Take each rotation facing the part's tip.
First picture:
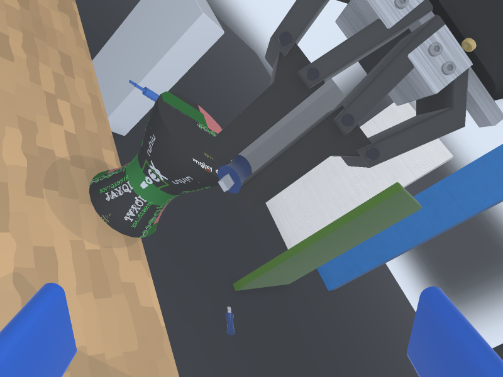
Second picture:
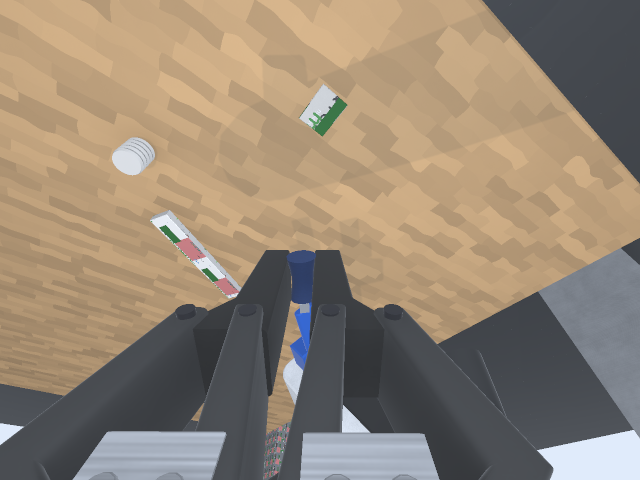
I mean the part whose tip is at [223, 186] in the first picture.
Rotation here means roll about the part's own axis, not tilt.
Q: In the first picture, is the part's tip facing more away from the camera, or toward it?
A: toward

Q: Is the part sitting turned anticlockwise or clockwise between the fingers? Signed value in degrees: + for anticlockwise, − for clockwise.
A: -8.3
